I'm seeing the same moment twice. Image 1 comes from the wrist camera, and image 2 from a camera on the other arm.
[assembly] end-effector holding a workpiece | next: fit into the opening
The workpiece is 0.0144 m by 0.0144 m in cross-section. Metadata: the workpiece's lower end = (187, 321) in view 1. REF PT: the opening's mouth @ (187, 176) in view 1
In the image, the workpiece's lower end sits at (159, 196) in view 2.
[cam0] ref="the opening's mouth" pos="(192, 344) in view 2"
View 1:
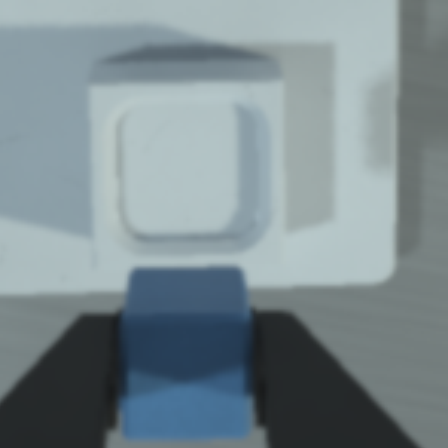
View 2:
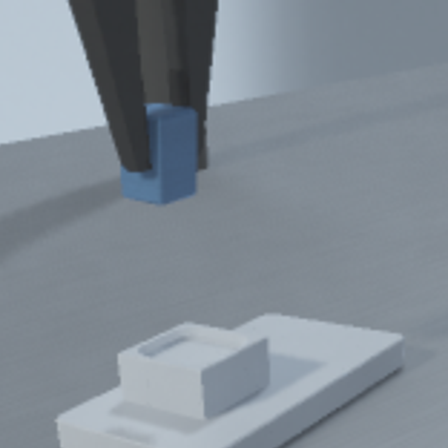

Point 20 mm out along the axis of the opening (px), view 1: (187, 219)
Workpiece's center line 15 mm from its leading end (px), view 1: (186, 360)
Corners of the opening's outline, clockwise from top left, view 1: (113, 107), (258, 104), (260, 242), (117, 246)
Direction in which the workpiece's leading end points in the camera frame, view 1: [-0.07, -0.13, 0.99]
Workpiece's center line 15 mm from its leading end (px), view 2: (158, 136)
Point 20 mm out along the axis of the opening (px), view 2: (186, 271)
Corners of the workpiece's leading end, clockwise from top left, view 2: (124, 197), (158, 188), (194, 195), (161, 206)
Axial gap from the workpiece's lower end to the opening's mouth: 38.8 mm
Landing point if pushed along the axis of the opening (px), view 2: (174, 340)
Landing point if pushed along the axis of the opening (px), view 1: (187, 220)
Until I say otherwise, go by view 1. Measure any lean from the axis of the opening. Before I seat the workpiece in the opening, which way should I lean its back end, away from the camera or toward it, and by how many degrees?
Away from the camera, by 5 degrees.
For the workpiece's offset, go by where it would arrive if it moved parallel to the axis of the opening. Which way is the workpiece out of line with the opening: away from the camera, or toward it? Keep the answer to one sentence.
It is out of line away from the camera.
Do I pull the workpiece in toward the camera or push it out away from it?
Pull it in toward the camera, 6.8 mm.
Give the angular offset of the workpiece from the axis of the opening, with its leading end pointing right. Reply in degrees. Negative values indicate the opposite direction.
0
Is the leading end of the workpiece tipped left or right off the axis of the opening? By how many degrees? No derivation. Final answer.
0 degrees
